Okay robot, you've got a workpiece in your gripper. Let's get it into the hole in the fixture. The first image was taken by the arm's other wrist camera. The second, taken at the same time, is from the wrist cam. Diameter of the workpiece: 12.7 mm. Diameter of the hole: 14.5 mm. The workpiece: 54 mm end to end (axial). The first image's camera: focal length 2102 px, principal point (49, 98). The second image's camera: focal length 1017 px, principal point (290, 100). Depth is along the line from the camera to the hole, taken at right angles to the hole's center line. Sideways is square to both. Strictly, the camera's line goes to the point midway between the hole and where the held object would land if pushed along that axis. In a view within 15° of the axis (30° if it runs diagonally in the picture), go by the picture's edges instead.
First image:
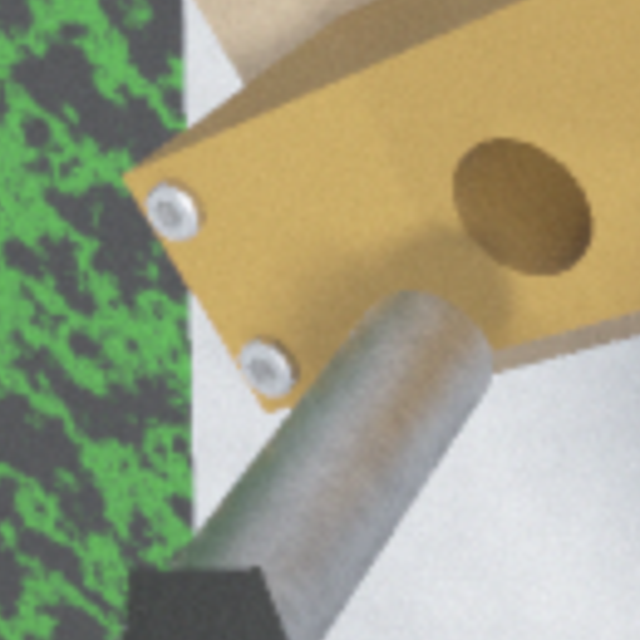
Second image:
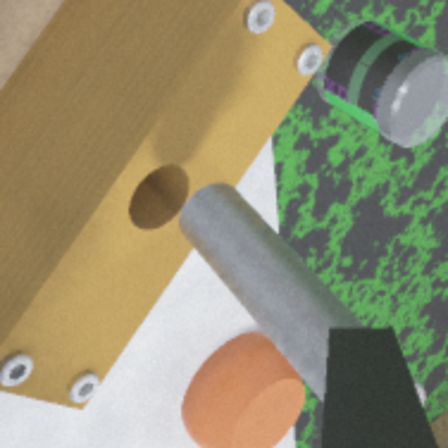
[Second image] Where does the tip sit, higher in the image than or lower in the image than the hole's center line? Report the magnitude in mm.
Higher, 3.7 mm
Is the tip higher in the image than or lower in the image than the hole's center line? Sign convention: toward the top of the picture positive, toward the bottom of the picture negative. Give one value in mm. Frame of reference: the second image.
+3.7
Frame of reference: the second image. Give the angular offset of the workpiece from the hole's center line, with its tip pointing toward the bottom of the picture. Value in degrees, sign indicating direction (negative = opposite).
-8
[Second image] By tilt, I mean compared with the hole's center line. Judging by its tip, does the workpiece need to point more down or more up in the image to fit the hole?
down
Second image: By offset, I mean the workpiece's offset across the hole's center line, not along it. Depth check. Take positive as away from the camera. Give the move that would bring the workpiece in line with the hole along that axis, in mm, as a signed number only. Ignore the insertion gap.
+5.6
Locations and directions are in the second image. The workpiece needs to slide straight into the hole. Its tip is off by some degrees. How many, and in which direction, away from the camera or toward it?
3 degrees, away from the camera.
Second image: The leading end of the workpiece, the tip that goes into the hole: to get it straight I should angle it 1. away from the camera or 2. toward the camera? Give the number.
2
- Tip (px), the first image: (426, 352)
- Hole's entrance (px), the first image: (520, 207)
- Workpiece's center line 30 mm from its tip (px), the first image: (283, 551)
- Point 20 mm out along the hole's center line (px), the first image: (411, 312)
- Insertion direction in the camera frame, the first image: [0.62, -0.42, 0.66]
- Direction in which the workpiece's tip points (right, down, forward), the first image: [0.51, -0.44, 0.74]
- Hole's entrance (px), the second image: (159, 197)
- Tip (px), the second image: (209, 211)
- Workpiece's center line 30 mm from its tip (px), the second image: (301, 315)
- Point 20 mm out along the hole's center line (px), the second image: (223, 249)
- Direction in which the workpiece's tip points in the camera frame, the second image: [-0.55, -0.49, 0.68]
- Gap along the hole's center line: 16.3 mm
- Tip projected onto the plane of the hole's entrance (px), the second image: (157, 170)
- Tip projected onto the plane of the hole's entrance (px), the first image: (512, 265)
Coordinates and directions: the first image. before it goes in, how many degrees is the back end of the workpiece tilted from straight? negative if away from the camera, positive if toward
+6°
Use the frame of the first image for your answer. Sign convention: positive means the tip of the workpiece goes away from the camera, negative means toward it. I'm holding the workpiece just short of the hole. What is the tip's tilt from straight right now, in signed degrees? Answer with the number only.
6
